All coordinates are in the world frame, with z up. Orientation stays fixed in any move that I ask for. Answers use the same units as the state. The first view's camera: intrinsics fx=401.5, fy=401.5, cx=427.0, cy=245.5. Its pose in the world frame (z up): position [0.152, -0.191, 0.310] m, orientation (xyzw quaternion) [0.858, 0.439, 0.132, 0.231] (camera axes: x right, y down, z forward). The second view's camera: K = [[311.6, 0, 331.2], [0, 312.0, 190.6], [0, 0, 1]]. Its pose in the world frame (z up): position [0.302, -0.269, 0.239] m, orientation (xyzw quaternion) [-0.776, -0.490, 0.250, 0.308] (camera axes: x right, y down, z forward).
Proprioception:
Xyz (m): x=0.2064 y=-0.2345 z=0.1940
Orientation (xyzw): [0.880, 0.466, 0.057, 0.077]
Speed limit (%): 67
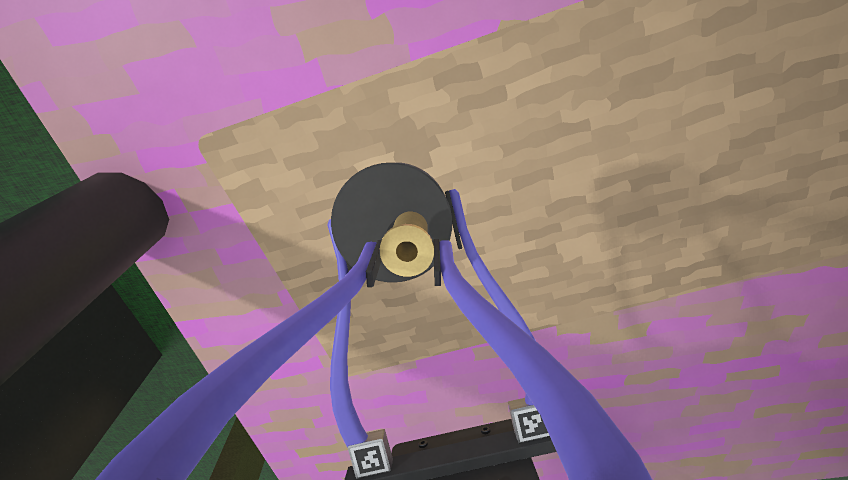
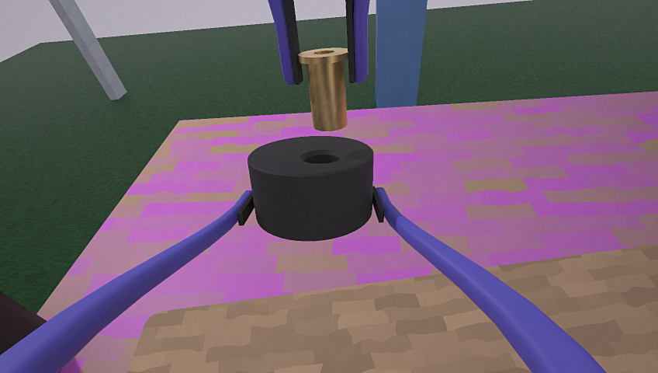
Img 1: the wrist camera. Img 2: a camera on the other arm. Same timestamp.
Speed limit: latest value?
67%
